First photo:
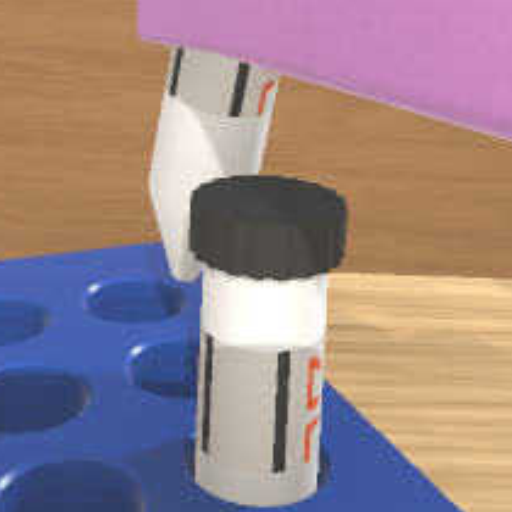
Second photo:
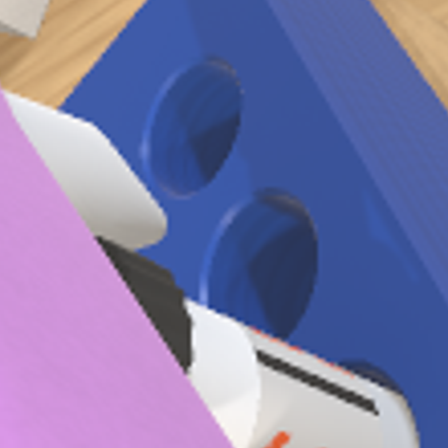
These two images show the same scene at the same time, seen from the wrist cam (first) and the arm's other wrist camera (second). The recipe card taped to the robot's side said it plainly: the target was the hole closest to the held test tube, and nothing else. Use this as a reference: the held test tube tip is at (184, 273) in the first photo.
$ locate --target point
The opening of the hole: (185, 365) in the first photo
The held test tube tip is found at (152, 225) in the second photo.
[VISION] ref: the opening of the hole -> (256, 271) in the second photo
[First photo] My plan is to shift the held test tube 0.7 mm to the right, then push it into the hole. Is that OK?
Not yet. Swing the held test tube's back end 8° to the left and 11° further from the camera, pivoting on its tip. Then make that move, and push it straight in.
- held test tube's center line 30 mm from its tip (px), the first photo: (220, 89)
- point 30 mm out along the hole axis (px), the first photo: (193, 169)
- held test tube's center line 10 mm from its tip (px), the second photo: (89, 203)
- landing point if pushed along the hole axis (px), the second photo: (251, 271)
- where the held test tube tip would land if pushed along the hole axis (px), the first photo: (180, 364)

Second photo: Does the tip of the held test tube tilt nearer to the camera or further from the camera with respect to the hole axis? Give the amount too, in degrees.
further, 12°

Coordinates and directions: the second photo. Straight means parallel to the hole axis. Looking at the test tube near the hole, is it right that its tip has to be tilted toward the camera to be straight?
Yes
